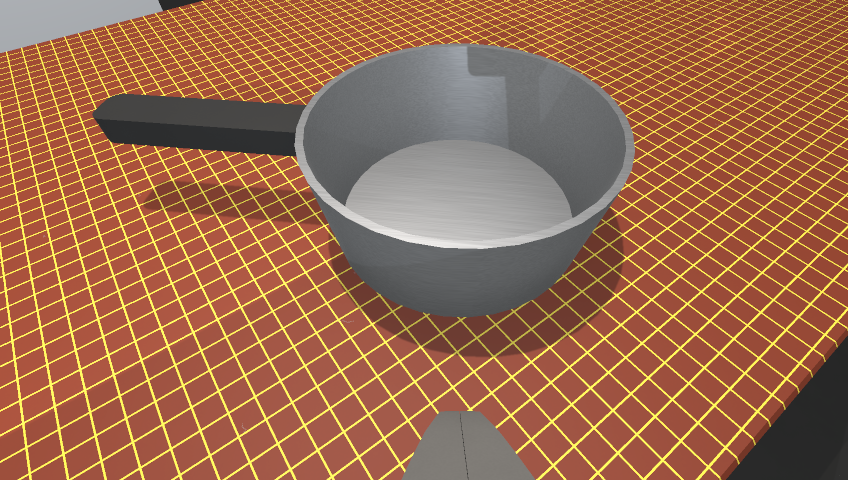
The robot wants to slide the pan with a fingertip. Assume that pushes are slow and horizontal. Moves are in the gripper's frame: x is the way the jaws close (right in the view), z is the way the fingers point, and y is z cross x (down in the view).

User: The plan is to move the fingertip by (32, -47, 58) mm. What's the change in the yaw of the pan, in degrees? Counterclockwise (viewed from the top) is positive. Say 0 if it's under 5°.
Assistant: 15
